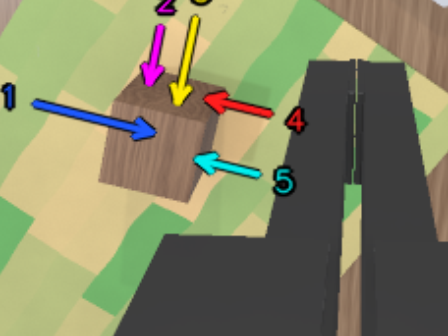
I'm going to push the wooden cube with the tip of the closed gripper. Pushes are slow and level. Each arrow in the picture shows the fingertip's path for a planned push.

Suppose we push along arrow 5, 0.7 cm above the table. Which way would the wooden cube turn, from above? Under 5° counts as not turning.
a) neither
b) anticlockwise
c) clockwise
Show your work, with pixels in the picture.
The push goes from [257, 174] to [197, 159].
In the picture, it goes mostly left.
The center of mass is at [165, 132]. Projected to the push's height, it's at [173, 120].
The push's line passes below the center of mass.
Pushing left, below the center of mass, turns it clockwise.
Answer: c
